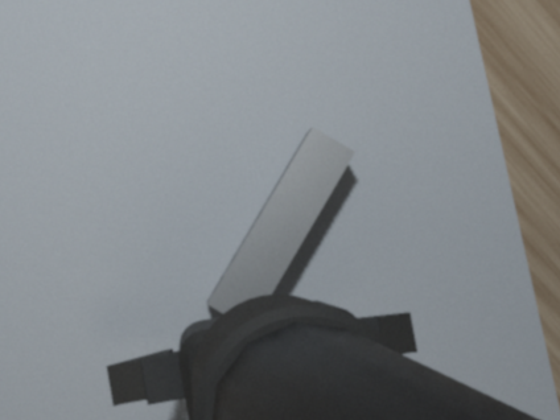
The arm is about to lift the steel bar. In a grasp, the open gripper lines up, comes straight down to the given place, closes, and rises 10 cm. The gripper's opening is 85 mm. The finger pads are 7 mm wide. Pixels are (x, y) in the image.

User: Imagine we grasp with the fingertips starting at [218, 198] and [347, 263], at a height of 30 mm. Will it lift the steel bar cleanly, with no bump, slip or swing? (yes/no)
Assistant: no
